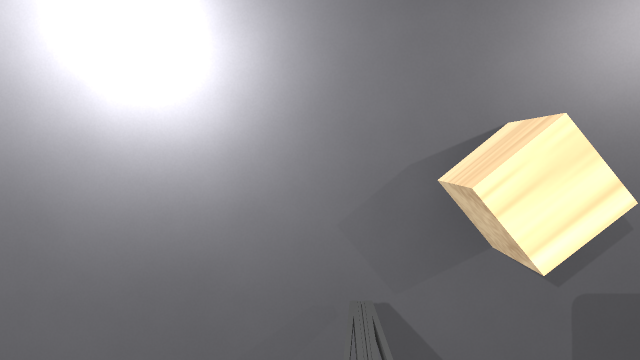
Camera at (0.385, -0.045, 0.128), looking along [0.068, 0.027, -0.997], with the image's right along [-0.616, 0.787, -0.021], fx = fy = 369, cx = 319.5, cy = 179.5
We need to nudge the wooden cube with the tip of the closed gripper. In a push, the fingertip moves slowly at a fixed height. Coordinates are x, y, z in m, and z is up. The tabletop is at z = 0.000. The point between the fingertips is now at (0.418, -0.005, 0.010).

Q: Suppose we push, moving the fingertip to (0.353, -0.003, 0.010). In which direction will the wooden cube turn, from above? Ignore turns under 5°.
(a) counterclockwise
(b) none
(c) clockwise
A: c

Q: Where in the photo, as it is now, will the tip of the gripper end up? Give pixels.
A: (495, 155)
